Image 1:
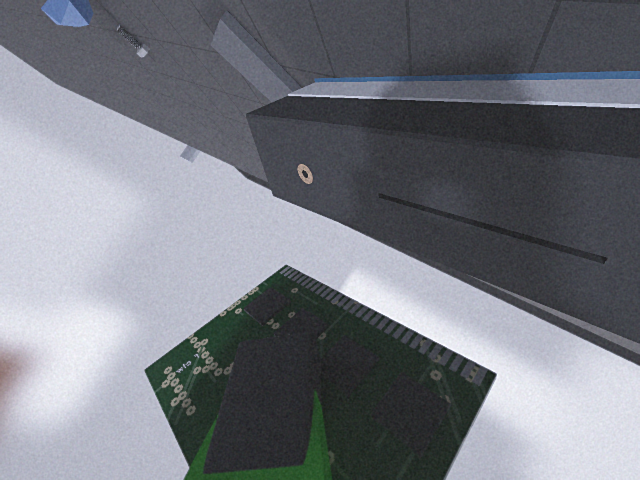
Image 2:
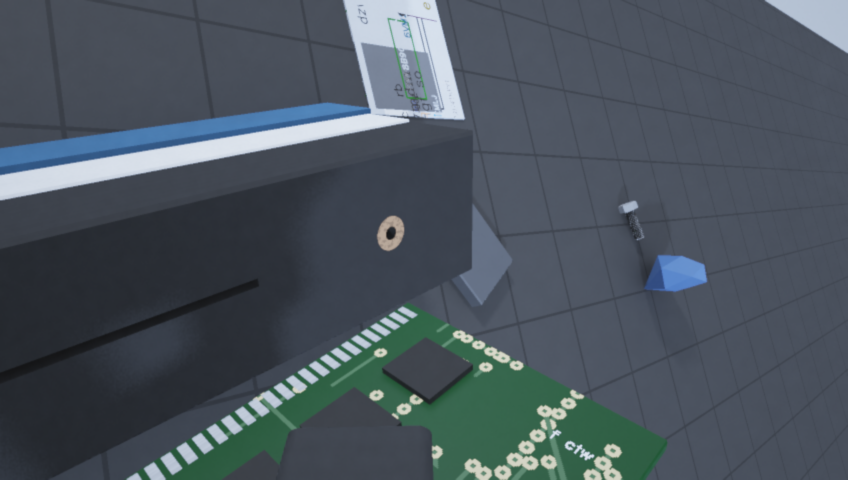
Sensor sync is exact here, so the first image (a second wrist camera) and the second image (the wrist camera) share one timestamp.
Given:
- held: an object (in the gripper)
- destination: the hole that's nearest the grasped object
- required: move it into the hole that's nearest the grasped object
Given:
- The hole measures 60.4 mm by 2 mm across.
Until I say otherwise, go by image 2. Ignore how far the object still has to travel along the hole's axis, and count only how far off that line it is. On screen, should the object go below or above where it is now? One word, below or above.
below

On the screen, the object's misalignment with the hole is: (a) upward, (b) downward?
(a) upward

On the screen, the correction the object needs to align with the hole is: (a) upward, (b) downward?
(b) downward

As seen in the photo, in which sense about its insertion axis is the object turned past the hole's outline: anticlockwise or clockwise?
anticlockwise

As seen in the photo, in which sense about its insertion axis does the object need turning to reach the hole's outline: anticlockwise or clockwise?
clockwise

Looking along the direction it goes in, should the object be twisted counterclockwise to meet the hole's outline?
No.

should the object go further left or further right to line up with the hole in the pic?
further left

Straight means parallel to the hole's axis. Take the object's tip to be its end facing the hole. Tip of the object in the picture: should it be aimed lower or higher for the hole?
lower

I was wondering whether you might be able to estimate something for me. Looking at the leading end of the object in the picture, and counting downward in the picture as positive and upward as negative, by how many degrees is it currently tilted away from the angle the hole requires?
-3°

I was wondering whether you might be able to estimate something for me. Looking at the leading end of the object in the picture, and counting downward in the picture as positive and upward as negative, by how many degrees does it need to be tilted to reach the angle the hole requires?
+3°
